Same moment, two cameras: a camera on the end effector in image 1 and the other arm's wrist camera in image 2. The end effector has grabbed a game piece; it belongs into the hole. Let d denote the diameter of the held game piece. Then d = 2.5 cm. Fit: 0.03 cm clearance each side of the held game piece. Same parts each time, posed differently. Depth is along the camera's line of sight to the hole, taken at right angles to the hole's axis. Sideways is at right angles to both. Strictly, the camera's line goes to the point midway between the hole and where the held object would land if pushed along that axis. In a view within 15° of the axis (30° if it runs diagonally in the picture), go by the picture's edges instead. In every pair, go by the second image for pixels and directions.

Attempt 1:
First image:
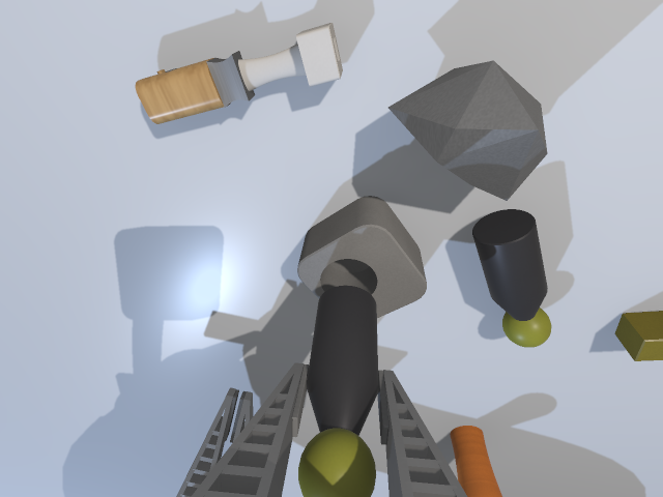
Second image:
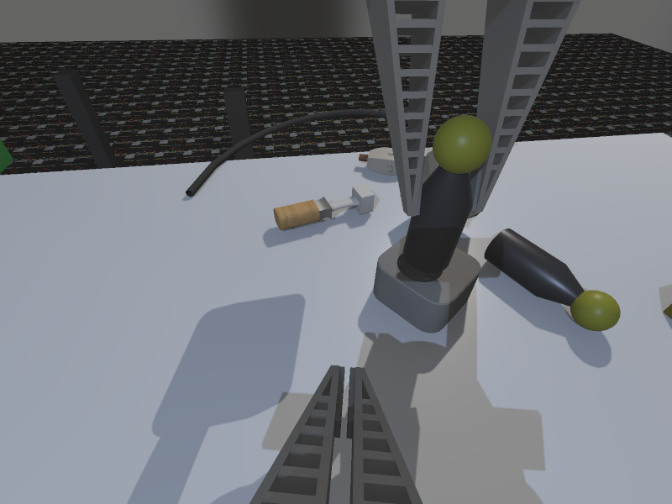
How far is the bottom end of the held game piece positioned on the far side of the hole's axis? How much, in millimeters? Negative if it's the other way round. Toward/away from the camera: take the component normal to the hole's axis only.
-3.4
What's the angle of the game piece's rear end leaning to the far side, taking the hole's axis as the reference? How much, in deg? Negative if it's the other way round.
-2

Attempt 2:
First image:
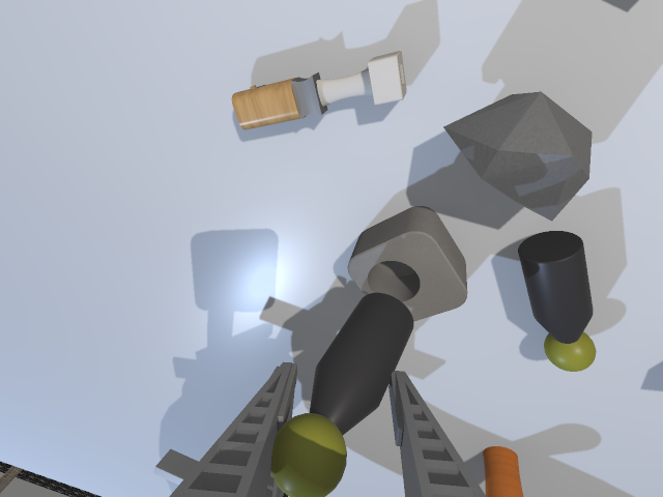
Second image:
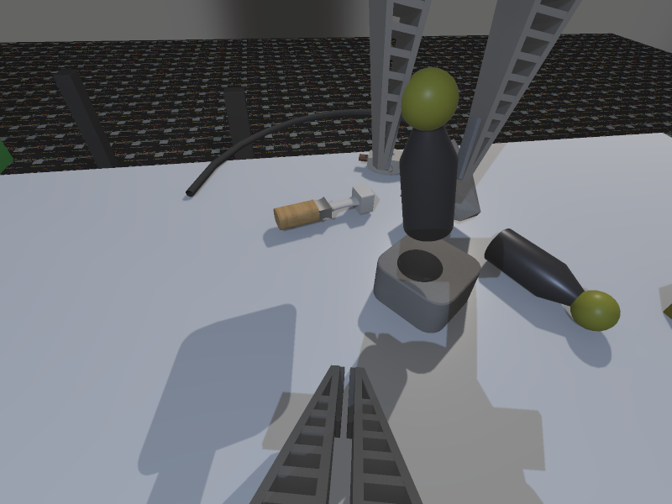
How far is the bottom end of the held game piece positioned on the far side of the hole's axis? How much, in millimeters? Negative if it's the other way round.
2.1
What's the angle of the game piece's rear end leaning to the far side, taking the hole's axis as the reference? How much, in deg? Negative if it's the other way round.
-5

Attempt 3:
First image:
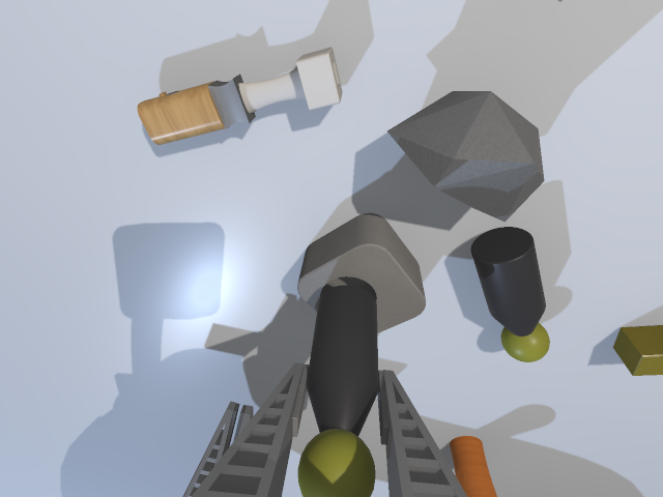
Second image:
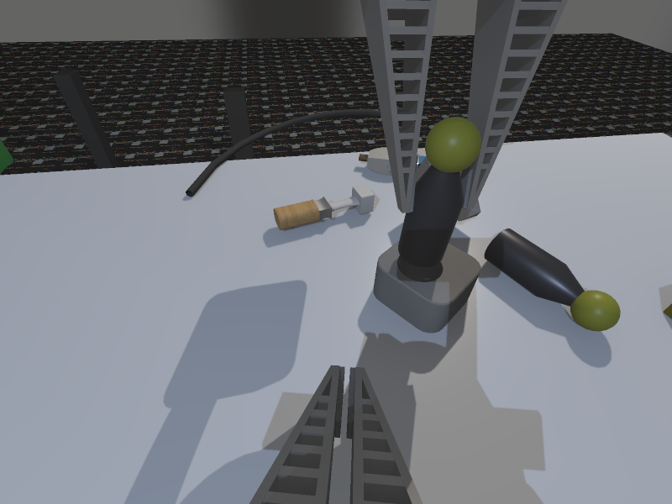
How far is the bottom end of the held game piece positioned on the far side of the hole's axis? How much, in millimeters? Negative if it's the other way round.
3.0
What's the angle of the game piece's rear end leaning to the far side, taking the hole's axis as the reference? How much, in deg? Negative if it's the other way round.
-3
